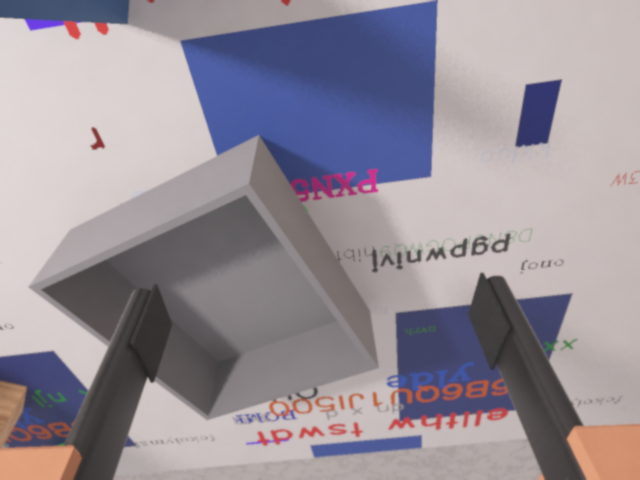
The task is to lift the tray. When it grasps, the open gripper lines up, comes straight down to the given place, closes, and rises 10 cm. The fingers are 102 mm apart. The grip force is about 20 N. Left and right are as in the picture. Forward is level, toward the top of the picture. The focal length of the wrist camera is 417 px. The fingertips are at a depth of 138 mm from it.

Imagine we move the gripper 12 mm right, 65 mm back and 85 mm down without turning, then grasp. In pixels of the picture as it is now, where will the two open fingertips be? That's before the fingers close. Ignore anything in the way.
[249, 272] and [422, 266]

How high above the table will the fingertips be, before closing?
13 mm

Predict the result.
It's held firmly, and lifts cleanly.
